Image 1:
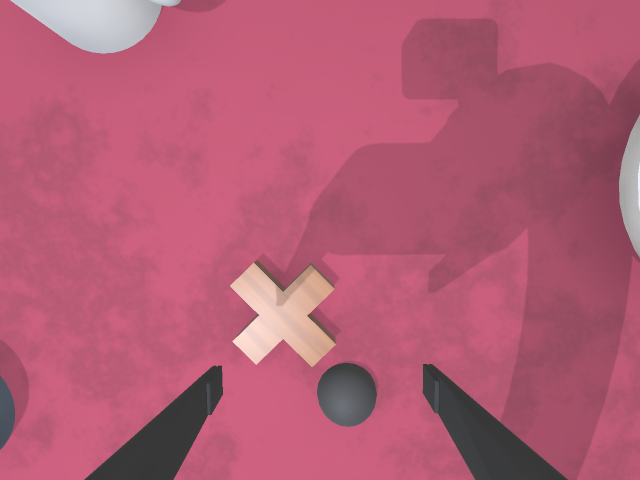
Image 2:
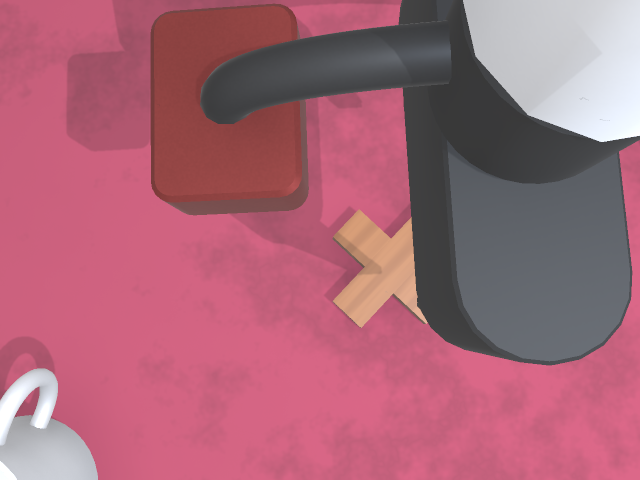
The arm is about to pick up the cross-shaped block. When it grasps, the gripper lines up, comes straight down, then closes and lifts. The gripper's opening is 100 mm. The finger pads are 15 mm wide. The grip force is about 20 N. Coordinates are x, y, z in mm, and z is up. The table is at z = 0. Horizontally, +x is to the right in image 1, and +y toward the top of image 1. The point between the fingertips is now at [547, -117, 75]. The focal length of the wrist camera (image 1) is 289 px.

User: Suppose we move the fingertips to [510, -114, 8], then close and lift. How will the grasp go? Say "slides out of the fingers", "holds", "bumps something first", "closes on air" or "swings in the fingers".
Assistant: holds

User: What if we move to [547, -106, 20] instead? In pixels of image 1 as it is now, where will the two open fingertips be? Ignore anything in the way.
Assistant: [249, 320] and [394, 319]

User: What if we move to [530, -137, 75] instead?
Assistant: [189, 417] and [387, 416]

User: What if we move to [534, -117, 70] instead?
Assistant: [201, 374] and [394, 372]

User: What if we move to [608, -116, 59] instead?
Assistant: [341, 362] and [522, 360]
